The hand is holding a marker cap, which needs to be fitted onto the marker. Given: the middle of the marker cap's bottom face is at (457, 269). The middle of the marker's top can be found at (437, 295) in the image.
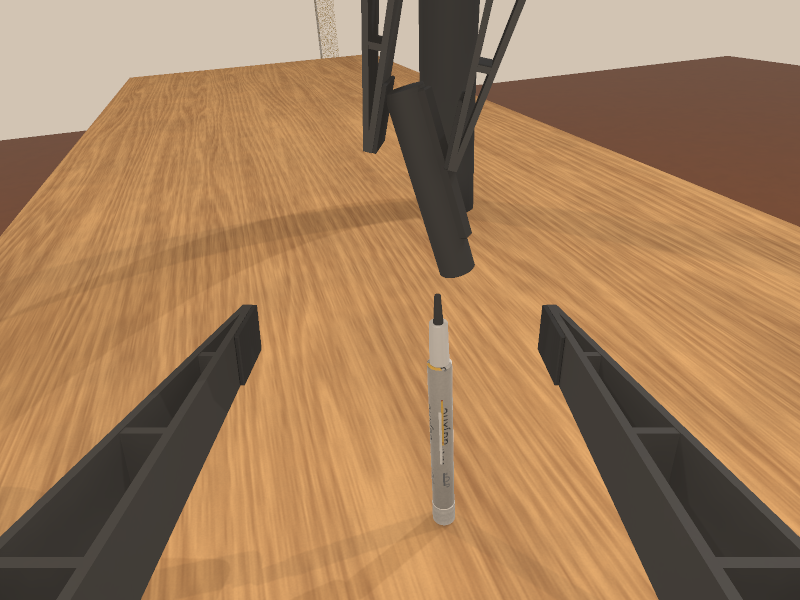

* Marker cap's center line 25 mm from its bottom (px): (435, 195)
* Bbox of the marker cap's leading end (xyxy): [440, 261, 475, 278]
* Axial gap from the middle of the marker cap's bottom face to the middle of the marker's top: 4.0 mm
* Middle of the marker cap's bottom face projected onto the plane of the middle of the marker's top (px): (457, 281)
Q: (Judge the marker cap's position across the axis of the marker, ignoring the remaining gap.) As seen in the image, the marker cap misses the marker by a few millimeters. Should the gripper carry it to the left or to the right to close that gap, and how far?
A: To the left, 6.2 mm
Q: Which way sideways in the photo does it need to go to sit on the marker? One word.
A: left
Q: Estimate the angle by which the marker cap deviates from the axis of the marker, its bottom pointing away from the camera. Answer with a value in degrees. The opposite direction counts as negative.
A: -2
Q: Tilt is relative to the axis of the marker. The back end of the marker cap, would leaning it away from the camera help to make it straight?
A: No
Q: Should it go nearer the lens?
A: Yes
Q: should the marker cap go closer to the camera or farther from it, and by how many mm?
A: closer to the camera, 8.6 mm
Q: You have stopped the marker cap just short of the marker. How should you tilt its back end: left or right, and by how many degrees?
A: Right, 14°
